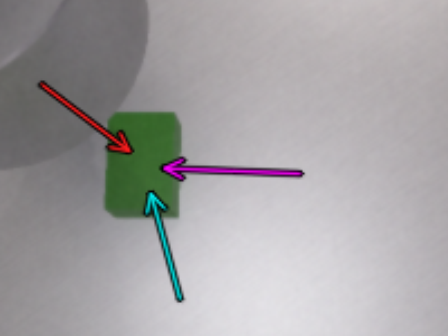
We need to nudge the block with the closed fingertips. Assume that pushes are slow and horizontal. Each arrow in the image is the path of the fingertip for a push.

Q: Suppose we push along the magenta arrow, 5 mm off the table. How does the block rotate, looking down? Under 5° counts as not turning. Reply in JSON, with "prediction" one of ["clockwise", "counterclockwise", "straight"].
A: {"prediction": "straight"}
